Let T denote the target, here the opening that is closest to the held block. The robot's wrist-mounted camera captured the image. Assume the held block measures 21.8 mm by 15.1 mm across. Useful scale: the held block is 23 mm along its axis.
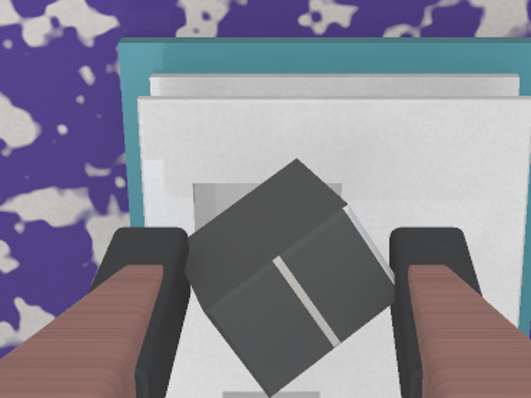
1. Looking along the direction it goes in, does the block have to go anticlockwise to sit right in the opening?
No
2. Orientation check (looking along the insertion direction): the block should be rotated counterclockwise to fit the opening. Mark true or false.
False
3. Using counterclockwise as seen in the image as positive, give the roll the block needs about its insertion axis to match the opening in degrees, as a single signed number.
-31
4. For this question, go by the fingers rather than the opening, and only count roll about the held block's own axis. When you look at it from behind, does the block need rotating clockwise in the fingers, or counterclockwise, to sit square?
clockwise
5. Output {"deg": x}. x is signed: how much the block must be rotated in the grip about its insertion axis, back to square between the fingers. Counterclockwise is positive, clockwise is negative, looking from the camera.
{"deg": -32}
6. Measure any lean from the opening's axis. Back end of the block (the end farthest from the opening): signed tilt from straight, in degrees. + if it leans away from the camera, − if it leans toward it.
-9°
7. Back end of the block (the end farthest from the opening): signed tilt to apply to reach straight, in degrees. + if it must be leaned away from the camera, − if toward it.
9°
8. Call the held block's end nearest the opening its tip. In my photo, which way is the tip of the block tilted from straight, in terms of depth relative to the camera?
Away from the camera
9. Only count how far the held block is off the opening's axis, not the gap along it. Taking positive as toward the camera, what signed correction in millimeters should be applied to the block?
-5 mm
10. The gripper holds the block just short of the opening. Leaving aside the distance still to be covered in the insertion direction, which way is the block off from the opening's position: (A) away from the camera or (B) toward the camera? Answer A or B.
B
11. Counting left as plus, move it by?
-1 mm
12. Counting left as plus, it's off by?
1 mm
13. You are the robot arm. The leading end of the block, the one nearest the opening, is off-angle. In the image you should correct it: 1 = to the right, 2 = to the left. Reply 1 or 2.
1
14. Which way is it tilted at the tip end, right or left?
left
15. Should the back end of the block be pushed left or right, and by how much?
Left, 17°
